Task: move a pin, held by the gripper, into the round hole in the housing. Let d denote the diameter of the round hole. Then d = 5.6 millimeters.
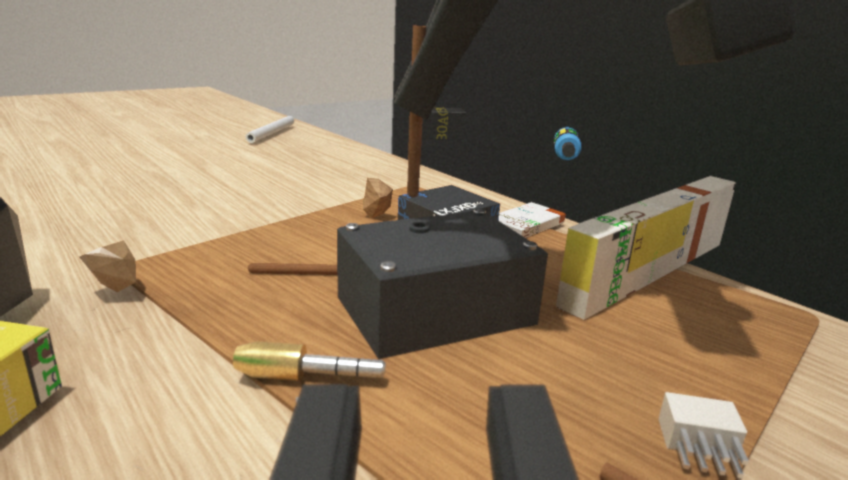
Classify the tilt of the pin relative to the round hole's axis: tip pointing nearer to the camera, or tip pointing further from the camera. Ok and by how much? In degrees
1° nearer
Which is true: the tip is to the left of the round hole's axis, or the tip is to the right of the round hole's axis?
Left
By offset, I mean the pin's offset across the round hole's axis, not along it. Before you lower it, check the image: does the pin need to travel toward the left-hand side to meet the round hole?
No
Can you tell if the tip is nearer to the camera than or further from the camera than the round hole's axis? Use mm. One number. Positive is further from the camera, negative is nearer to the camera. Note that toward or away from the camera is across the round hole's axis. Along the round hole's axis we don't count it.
-0.2
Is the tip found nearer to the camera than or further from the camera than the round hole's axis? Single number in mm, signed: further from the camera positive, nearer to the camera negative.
-0.2
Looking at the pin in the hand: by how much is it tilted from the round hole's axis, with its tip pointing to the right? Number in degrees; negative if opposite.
0
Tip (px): (412, 197)
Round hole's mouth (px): (419, 225)
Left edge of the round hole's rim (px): (413, 224)
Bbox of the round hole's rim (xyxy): [413, 222, 426, 227]
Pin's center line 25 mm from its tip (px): (415, 139)
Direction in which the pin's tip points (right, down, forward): [-0.05, 0.93, 0.36]
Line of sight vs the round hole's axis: 69°
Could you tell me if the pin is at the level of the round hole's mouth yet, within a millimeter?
No
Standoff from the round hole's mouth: 12.8 mm
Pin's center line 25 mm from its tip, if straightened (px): (415, 139)
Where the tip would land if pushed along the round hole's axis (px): (411, 224)
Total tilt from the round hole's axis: 1°
